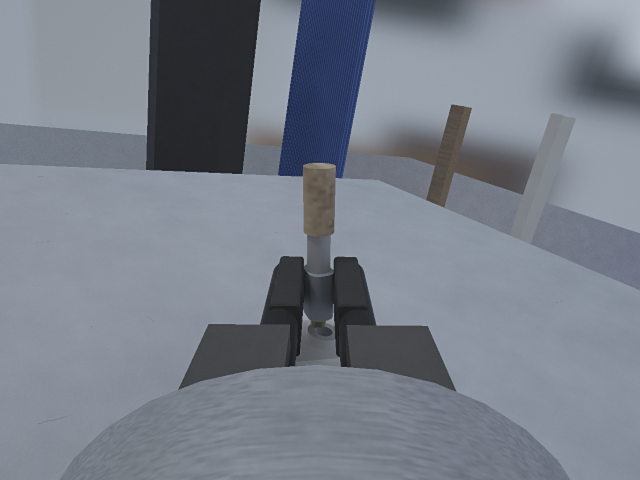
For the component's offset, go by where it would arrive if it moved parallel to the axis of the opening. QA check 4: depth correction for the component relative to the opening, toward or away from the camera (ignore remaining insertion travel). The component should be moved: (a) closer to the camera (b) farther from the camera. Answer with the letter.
a

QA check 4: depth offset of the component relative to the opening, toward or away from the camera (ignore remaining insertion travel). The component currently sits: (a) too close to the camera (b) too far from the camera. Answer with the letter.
b

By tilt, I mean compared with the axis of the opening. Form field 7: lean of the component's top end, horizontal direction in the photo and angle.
Left, 9°

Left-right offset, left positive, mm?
3 mm

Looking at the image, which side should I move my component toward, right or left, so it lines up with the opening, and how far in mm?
Right, 3 mm

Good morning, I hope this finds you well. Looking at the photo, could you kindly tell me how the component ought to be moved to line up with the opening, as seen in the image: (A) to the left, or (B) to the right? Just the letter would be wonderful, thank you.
B
